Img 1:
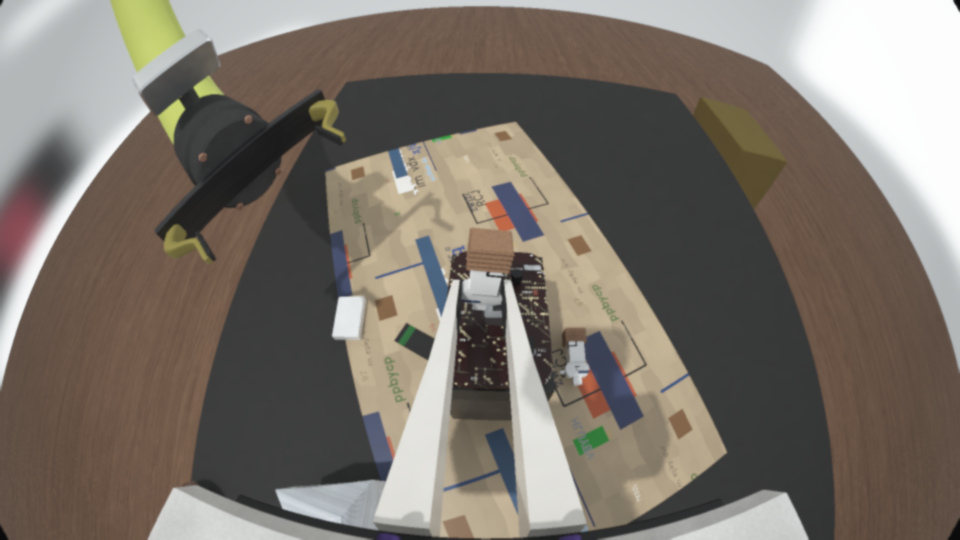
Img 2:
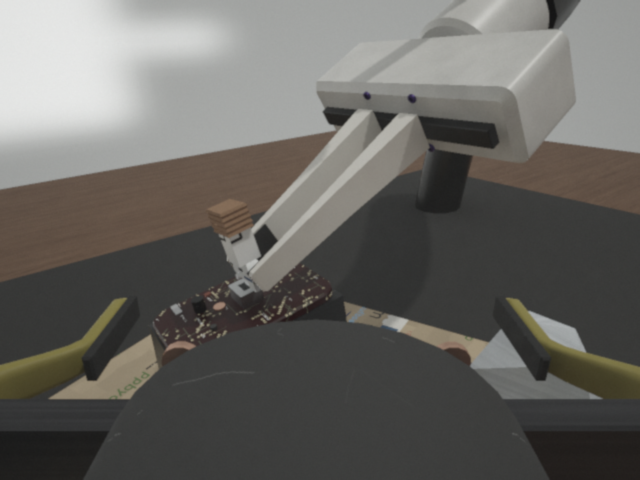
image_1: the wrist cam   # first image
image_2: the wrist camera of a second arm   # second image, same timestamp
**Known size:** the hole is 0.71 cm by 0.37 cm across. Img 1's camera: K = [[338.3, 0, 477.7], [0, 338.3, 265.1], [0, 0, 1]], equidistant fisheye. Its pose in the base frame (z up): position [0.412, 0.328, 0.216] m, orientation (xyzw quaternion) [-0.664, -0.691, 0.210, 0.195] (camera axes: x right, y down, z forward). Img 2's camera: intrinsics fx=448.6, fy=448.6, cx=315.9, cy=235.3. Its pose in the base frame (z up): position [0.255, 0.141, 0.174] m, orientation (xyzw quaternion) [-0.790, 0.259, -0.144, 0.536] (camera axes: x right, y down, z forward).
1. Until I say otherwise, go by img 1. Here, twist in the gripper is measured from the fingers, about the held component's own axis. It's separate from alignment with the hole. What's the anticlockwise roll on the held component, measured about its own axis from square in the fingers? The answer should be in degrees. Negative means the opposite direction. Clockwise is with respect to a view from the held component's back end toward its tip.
0

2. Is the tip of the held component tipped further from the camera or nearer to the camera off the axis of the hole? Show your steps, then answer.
If it were straight, the held component would be seen about 34° from end-on
It's seen about 37° from end-on
Its back end leans 37 - 34 = 3° further from the camera, so its tip points nearer to the camera
=> nearer

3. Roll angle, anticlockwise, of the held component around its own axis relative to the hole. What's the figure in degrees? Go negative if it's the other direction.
+2

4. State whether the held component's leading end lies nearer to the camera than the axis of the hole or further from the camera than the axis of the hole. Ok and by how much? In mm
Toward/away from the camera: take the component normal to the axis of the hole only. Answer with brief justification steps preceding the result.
Img 1: tip at (478, 307), hole at (500, 307)
Img 2: tip at (256, 289), hole at (244, 286)
Let g be the gap along the axis, d the offset away from img 1's camera, and s the offset to the right in img 1
s ≈ -10.7 mm
In img 1 it looks -1.0 mm out along the axis: 0.56 g + 0.83 d + 0.05 s = -1.0
In img 2 it looks -3.1 mm out along the axis: 0.86 g - 0.16 d + 0.49 s = -3.1
Solving: g = 2.1 mm, d = -2.0 mm
=> nearer, 2.0 mm

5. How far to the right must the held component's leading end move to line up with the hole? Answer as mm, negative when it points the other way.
+10.7

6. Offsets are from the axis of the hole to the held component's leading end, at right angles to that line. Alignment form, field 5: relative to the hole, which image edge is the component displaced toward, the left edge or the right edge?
Left edge

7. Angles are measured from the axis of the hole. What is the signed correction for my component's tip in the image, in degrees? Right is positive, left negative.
7°

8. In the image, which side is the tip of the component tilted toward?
Left

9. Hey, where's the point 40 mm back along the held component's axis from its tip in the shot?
(489, 249)

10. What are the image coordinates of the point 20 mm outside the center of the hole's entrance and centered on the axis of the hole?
(502, 283)

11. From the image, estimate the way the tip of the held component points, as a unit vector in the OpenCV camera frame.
[-0.11, 0.69, 0.72]

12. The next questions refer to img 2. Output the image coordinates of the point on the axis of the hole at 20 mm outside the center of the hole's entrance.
(235, 253)

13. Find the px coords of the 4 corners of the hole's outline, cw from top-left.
(238, 285), (244, 282), (250, 287), (244, 290)

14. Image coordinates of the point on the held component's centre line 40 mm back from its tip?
(229, 217)

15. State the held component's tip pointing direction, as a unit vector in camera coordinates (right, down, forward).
[0.26, 0.89, 0.38]

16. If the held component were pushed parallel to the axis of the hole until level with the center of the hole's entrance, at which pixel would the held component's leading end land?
(257, 292)

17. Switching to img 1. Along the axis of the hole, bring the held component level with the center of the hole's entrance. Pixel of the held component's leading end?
(478, 309)

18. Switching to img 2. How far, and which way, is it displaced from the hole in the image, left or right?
5.3 mm right

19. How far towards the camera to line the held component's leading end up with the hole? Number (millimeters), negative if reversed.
-9.5
